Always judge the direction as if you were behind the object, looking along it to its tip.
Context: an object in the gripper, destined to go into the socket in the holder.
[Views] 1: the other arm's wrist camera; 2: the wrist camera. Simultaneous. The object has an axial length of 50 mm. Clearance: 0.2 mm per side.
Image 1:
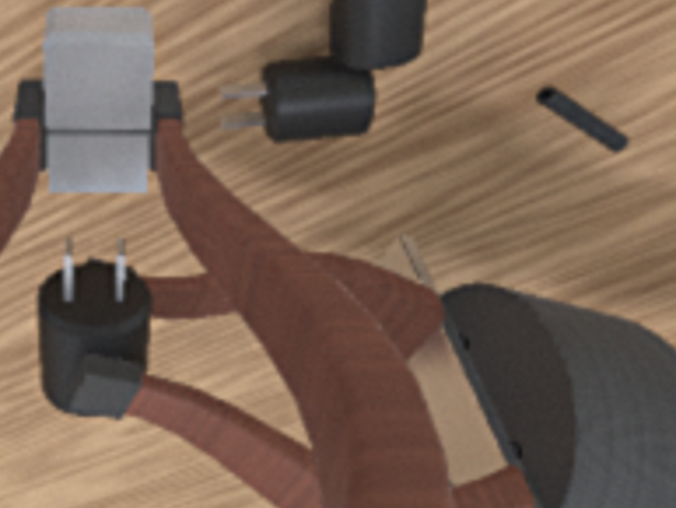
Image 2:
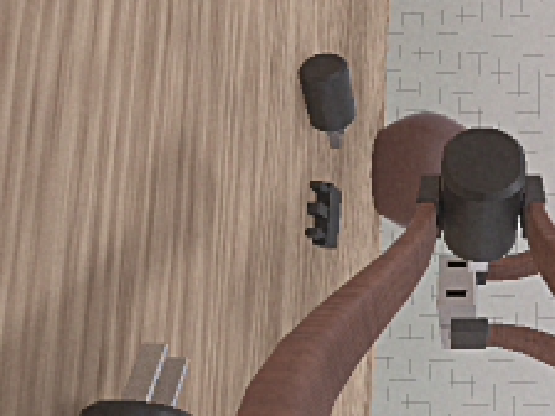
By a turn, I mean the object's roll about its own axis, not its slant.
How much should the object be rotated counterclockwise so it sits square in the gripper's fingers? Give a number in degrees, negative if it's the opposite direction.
0
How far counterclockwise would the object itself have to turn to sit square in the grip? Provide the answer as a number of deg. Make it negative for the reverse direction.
0
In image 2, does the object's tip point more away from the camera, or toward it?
Away
